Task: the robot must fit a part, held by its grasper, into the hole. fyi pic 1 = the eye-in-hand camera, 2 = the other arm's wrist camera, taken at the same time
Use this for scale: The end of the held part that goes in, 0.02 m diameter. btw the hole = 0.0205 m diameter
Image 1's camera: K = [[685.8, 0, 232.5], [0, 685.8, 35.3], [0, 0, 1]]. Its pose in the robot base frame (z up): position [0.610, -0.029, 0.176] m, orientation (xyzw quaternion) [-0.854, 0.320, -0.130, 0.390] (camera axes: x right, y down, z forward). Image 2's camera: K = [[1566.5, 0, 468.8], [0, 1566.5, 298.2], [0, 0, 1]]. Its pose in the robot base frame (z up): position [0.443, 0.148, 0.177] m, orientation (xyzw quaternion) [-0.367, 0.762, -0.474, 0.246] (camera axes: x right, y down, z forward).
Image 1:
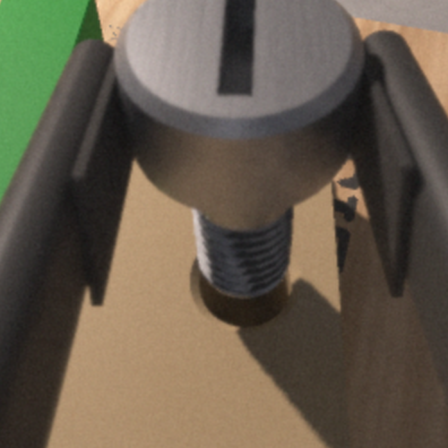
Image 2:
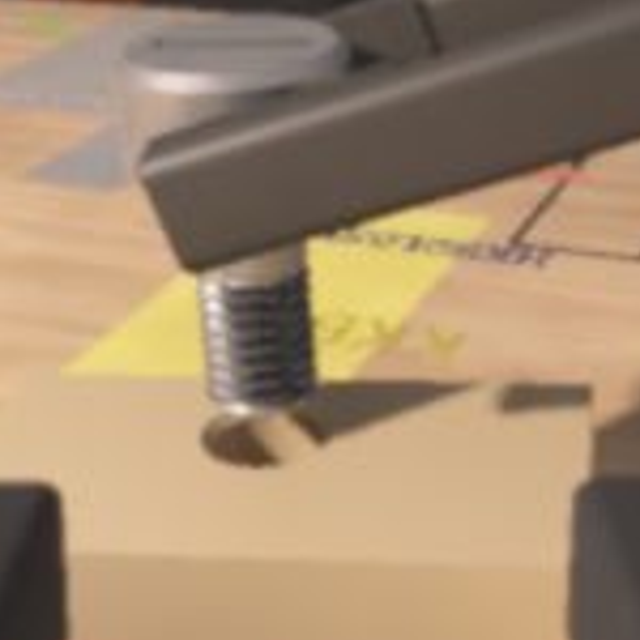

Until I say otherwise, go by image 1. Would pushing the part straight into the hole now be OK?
Yes. It's lined up and straight, so guide it straight in.
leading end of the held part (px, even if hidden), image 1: (244, 256)
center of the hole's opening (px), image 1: (244, 277)
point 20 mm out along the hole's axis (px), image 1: (243, 226)
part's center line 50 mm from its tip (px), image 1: (240, 93)
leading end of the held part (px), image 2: (264, 390)
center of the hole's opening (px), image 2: (269, 432)
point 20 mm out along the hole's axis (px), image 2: (259, 332)
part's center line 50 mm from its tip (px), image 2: (238, 120)
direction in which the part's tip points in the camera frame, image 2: [0.03, 0.90, 0.43]
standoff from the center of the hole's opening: 8.4 mm
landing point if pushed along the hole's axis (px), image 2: (268, 432)
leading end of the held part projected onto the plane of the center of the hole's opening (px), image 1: (245, 277)
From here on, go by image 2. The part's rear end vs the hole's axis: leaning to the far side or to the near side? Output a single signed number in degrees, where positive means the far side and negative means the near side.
0.1
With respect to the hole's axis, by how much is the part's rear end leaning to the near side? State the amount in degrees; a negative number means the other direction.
-0.1
